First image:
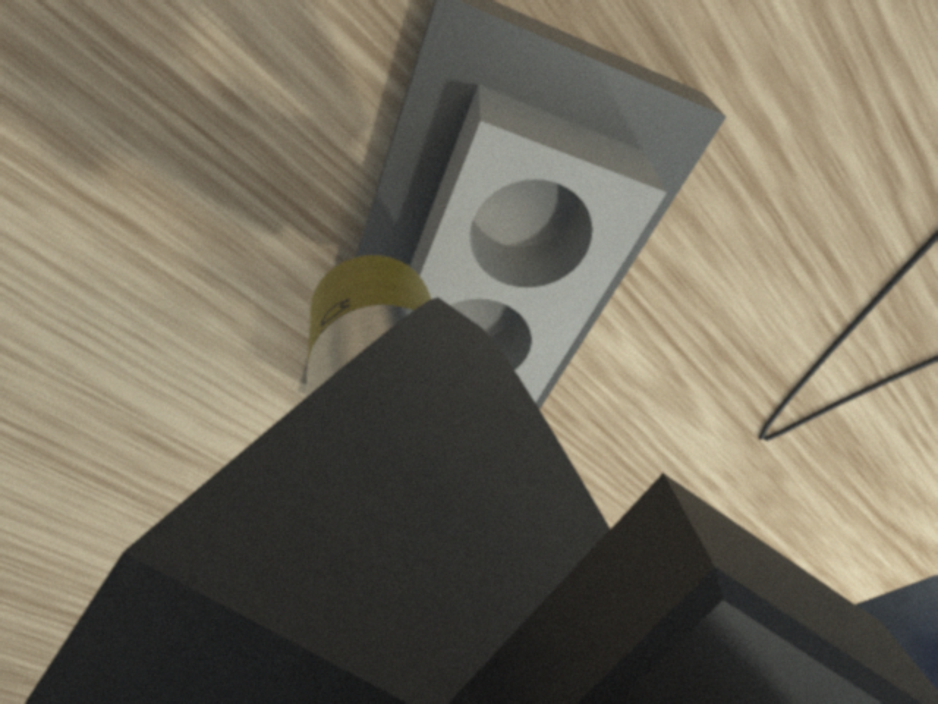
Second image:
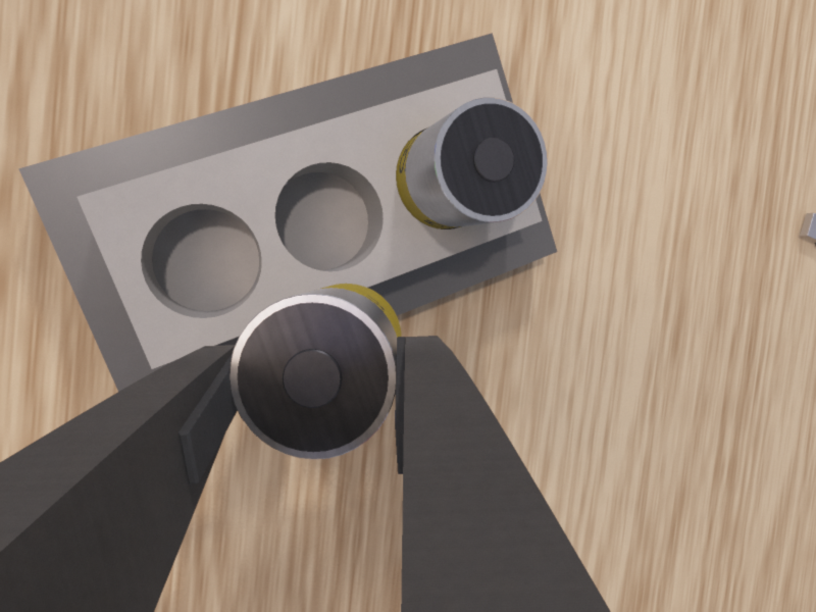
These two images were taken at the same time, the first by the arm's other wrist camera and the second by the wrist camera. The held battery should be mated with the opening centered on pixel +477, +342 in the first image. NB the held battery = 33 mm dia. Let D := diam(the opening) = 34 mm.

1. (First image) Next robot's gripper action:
Tilt the held battery's back end 10° left and 13° to the far side, pivoting on its tip. Shift the held battery 31.3 mm right and 19.0 mm to the far side. Then slide it straight in.

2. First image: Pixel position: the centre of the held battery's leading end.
[372, 311]

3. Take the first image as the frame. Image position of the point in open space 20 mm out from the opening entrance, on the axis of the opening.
[479, 386]

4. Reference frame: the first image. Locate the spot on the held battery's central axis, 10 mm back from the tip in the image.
[375, 327]

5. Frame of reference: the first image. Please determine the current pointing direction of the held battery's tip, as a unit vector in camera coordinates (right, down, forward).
[-0.22, -0.45, 0.86]

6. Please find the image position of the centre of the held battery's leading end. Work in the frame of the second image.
[346, 338]

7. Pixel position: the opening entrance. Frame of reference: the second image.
[330, 217]

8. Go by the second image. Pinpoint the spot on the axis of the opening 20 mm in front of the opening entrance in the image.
[341, 213]

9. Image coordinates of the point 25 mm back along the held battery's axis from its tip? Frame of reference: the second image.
[335, 350]

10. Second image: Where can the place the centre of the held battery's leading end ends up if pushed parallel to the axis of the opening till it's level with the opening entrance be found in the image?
[339, 333]

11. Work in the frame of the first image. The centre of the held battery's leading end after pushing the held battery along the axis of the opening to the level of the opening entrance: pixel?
[377, 285]
